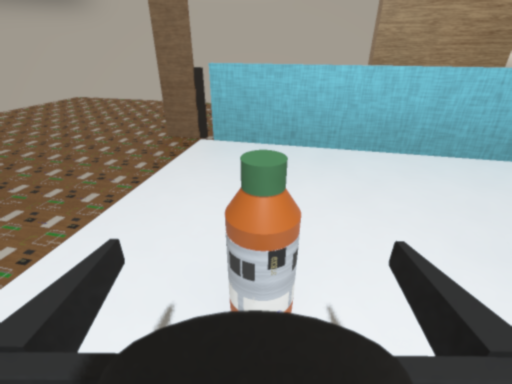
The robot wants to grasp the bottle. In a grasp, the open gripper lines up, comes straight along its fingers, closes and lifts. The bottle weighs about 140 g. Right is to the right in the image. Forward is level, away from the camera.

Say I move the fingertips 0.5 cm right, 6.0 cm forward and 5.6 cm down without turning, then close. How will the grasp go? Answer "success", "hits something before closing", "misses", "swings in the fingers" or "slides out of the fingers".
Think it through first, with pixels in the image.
Open fingertips: (184, 256) and (340, 257)
Their height above the table: 5.3 cm
Way in: clear.
The fingers overlap it by 2.0 cm from their tips.
Width at the pads: 4.8 cm
Once gripped, the pads press on it about 15° from head-on.
Weight: about 140 g
Center of mass: (262, 251)
The pads can hold that.
Answer: success

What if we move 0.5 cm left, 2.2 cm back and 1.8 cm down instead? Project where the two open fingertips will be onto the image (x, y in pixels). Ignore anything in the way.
(92, 330) and (392, 332)

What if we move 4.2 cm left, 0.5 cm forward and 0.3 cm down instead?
(29, 247) and (284, 249)

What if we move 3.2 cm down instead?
(138, 304) and (374, 306)
